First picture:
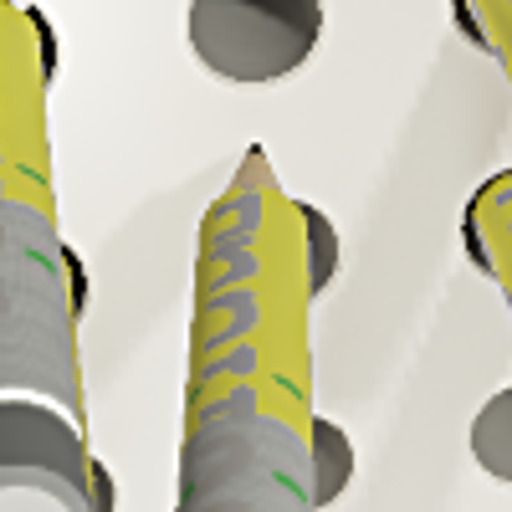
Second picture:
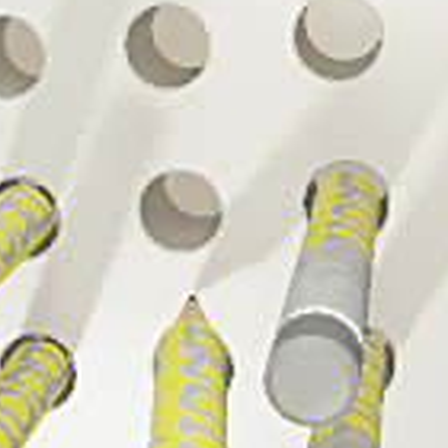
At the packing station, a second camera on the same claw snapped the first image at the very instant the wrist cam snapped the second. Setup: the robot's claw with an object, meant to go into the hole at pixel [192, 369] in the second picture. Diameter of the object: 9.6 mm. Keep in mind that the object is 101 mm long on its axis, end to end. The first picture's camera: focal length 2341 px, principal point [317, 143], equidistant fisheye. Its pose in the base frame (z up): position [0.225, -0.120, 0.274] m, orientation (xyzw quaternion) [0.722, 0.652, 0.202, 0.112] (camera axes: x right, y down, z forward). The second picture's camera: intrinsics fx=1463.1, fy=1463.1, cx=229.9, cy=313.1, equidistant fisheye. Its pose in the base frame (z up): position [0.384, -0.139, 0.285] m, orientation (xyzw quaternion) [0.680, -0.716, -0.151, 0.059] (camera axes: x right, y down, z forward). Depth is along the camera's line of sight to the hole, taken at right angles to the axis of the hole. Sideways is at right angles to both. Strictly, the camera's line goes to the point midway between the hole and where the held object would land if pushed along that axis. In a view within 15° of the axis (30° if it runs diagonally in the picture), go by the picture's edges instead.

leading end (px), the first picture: [255, 146]
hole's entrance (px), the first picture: [255, 23]
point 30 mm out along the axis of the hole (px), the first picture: [300, 161]
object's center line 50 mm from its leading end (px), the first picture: [248, 388]
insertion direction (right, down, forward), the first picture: [-0.15, -0.43, 0.89]
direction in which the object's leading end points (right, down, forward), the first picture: [-0.01, -0.36, 0.93]
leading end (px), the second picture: [192, 297]
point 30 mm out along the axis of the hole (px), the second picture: [160, 442]
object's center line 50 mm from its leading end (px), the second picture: [188, 444]
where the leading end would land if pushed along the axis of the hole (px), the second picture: [193, 294]
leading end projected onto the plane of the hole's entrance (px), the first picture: [254, 140]
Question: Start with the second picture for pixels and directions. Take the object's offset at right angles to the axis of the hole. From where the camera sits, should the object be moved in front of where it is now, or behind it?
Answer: behind
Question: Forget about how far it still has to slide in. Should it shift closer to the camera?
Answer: No
